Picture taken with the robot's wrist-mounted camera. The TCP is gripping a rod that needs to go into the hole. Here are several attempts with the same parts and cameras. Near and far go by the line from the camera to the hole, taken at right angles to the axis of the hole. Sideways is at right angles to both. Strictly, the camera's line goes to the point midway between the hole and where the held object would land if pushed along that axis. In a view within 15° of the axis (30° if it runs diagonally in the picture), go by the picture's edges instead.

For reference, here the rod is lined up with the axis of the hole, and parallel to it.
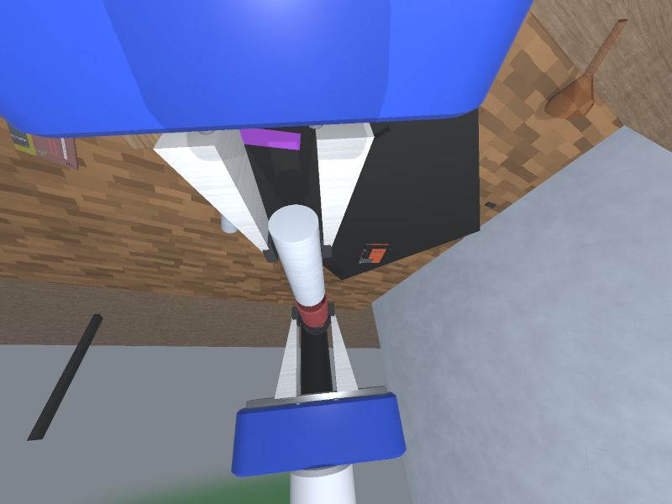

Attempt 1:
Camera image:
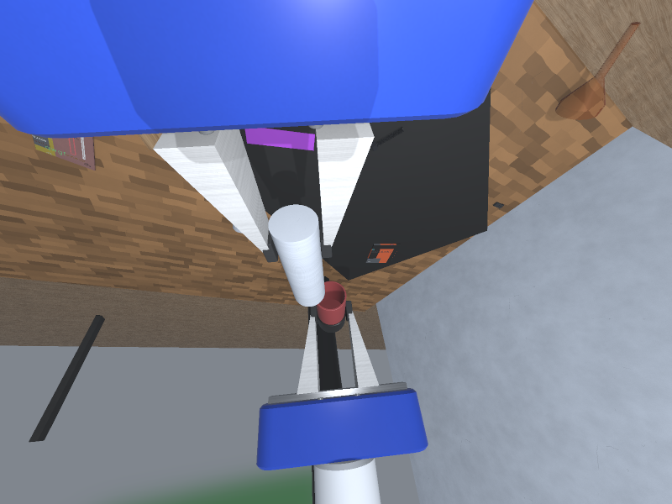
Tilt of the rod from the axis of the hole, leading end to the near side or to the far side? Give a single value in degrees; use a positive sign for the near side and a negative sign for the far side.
0
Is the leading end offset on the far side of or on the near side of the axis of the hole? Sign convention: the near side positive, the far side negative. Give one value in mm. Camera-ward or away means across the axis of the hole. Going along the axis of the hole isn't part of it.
1
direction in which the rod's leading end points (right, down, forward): [0.00, 0.55, 0.83]
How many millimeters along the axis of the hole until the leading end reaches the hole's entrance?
Can't tell exactly from this far: about 2 to 26 mm. A closer look would settle it.

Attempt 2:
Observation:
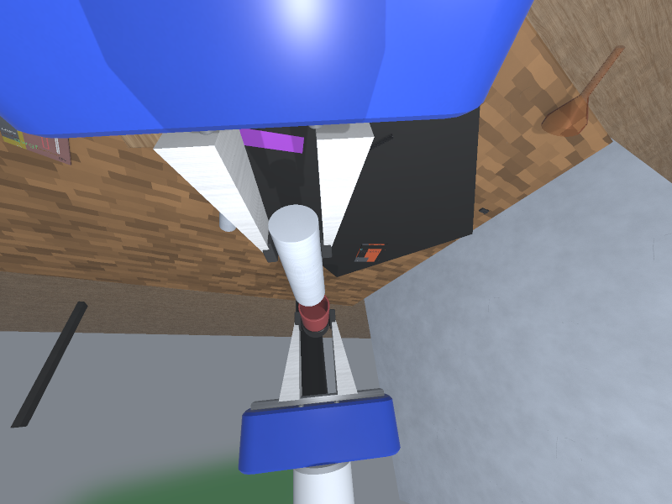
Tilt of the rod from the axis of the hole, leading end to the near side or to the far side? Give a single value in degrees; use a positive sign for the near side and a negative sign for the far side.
3
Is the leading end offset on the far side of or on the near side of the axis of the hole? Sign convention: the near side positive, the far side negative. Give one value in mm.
-5
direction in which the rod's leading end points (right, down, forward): [0.00, 0.55, 0.84]
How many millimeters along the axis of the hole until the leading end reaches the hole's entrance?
Can't tell exactly from this far: about 12 to 37 mm. A closer look would settle it.

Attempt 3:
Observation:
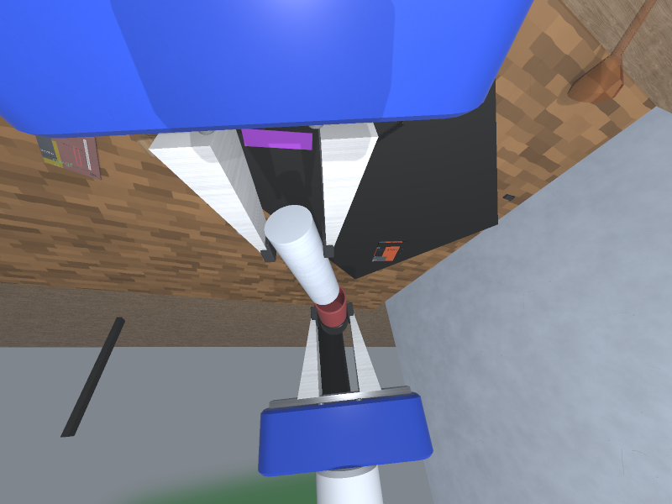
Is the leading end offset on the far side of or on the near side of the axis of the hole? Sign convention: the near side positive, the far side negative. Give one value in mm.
-2
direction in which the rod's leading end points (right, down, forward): [0.18, 0.53, 0.83]
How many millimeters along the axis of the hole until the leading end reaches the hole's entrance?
Can't tell exactly from this far: about 0 to 24 mm. A closer look would settle it.

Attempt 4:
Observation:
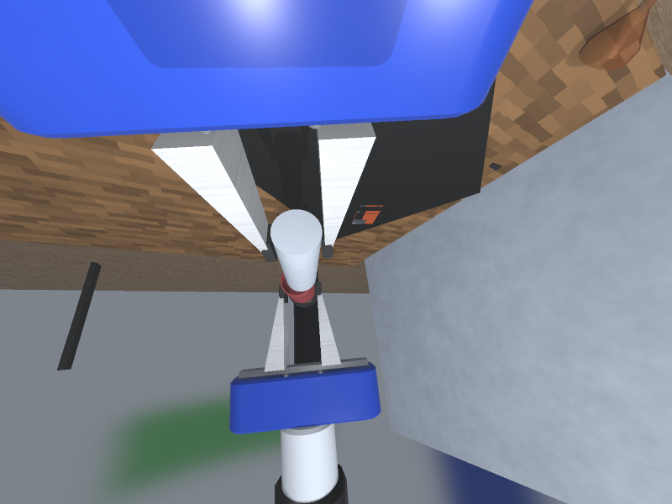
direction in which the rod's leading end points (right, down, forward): [-0.11, 0.35, 0.93]
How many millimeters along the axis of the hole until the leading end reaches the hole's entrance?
Can't tell exactly from this far: about 0 to 14 mm. A closer look would settle it.
